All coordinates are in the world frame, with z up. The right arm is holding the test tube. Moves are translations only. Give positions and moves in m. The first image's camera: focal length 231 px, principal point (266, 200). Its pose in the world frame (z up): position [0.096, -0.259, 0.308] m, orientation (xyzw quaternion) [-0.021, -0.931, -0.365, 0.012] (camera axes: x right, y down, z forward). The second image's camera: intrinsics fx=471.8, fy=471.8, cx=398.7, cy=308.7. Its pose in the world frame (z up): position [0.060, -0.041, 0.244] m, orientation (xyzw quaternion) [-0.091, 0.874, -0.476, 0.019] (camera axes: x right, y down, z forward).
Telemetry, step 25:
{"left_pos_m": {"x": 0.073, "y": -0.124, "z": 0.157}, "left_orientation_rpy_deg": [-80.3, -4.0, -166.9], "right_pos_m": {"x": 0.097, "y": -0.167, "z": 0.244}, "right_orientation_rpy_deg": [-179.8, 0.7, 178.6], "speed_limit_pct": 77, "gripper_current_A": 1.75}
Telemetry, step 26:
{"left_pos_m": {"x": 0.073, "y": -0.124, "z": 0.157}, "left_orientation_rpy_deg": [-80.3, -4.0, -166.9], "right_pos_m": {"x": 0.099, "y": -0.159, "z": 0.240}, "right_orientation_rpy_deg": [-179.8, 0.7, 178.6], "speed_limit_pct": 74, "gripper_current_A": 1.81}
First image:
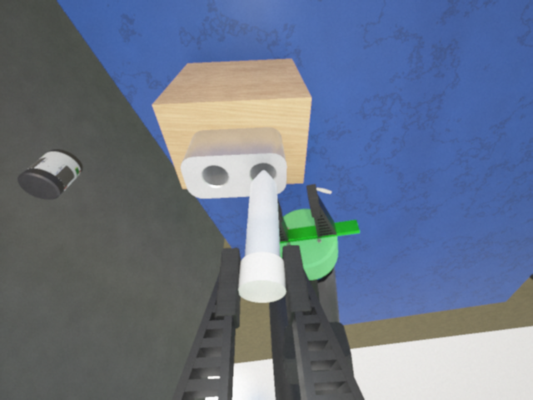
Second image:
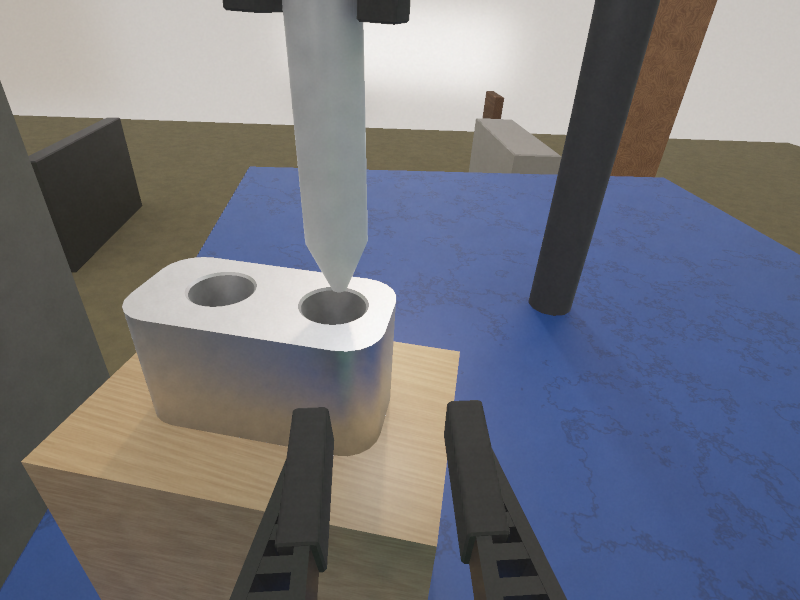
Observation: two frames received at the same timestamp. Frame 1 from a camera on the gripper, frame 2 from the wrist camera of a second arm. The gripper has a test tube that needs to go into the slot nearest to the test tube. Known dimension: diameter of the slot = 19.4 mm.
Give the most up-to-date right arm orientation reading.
[-179.8, 0.7, 178.6]
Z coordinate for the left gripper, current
0.157
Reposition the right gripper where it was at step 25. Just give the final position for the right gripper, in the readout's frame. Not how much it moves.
{"x": 0.097, "y": -0.167, "z": 0.244}
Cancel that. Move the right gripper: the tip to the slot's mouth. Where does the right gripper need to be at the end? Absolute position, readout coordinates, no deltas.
{"x": 0.100, "y": -0.155, "z": 0.237}
